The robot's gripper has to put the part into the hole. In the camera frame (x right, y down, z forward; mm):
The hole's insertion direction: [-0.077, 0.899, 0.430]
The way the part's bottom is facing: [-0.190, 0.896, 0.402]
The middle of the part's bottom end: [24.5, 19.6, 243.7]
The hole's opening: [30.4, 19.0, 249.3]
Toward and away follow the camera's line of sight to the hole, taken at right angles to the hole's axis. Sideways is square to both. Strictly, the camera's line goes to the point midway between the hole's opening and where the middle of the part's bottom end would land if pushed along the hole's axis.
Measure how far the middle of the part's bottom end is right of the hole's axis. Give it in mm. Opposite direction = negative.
-5

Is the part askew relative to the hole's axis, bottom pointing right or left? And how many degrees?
6 degrees left

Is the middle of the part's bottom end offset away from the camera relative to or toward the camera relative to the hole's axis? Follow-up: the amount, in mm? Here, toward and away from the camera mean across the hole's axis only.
6 mm toward

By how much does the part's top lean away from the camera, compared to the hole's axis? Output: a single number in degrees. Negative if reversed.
2
